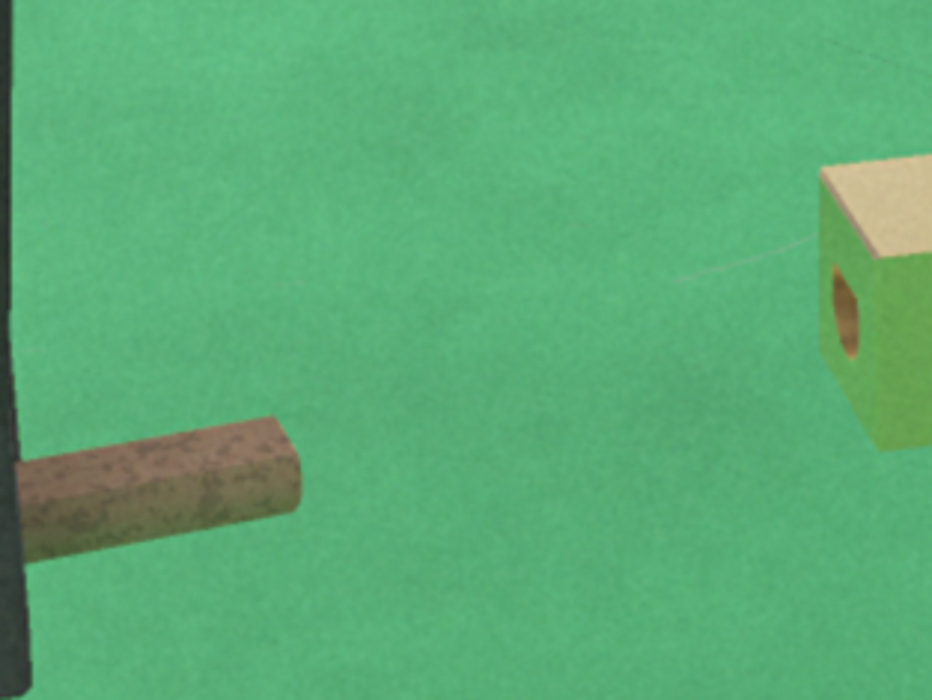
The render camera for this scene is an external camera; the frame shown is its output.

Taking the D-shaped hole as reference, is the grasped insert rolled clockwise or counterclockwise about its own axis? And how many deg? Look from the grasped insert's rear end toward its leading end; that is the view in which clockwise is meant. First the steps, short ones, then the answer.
Across its leading end, its midline runs from (287, 423) to (289, 496)
Matched to the D-shaped hole, that would run from (287, 424) to (289, 496)
So it's rolled about 0°
Answer: 0°

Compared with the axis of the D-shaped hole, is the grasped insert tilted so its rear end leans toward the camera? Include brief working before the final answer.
If it were straight, the grasped insert would be seen about 87° from end-on
It's seen about 77° from end-on
Its rear end leans 87 - 77 = 10° toward the camera, so its leading end points away from the camera
Answer: yes

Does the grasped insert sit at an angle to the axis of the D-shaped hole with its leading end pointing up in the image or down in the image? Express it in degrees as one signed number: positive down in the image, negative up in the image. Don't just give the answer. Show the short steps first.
Leading end at (288, 460)
10 mm back along its center line: (155, 485)
If it were straight, that would be at (152, 477)
The difference has a component of 7.3 px down in the image
At about 13.92 px/mm, that's 7.3 / 13.92 = 0.5 mm
Its rear end leans asin(0.5 / 10) = 3° that way, so its leading end points up in the image
Answer: -3
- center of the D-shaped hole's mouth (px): (845, 307)
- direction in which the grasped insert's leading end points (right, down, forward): [0.92, -0.11, 0.37]
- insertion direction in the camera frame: [0.97, -0.09, 0.20]
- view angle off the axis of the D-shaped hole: 76°
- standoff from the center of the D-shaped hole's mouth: 44.1 mm
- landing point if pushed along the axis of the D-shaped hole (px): (861, 386)
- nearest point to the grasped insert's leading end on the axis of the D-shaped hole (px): (278, 377)
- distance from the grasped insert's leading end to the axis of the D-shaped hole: 6.4 mm
